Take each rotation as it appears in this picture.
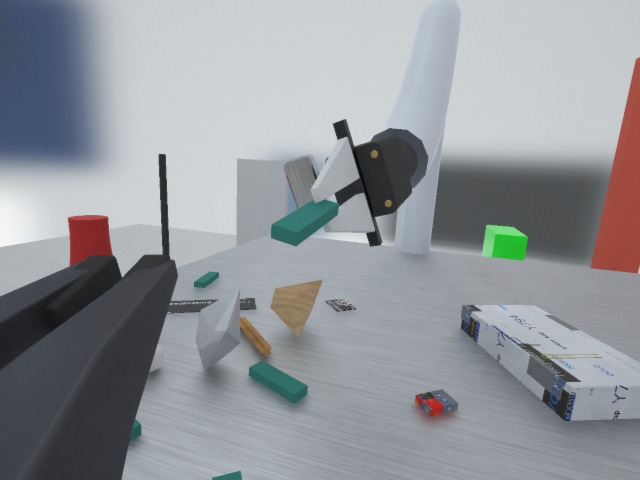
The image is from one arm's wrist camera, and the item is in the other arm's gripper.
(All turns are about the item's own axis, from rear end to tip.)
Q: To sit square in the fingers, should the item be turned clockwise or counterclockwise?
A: counterclockwise

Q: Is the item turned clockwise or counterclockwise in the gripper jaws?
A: clockwise
